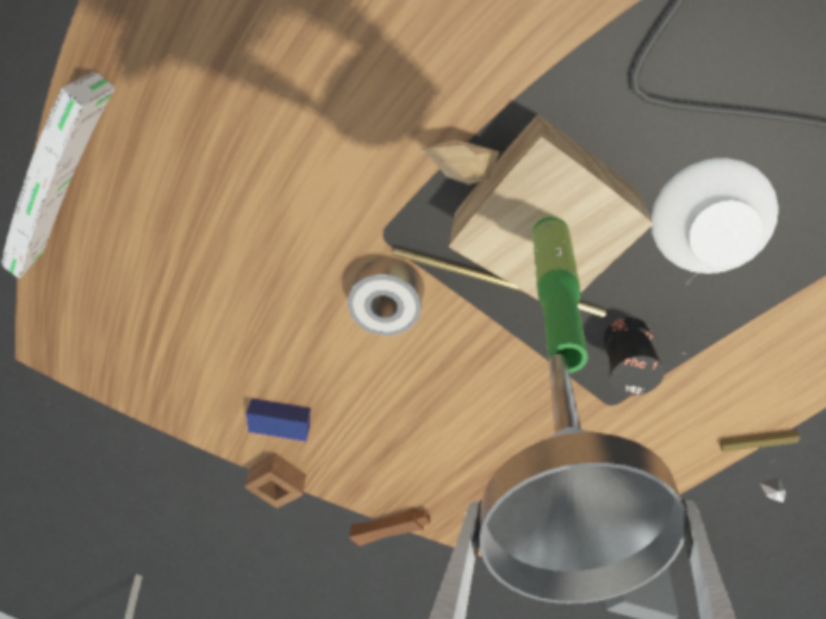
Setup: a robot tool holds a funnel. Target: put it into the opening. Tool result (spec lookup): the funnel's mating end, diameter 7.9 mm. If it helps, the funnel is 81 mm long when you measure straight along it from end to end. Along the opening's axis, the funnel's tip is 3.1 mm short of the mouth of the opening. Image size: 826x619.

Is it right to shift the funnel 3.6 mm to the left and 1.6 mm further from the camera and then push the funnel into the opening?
No. That move goes the wrong way. Swing the funnel's tail end 12° further from the camera, pivoting on its tip. Shift the funnel 3.6 mm to the right and 1.6 mm further from the camera. Then slide it straight in.
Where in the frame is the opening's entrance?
(567, 358)
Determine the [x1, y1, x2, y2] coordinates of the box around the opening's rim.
[553, 347, 582, 369]
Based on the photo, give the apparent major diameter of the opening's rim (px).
30 px
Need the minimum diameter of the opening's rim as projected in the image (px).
22 px
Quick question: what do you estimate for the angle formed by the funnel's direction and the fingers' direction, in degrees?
7°
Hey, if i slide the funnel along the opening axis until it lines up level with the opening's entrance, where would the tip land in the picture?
(557, 356)
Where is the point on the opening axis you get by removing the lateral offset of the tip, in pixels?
(568, 364)
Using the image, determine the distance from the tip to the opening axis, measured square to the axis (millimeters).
3.9 mm
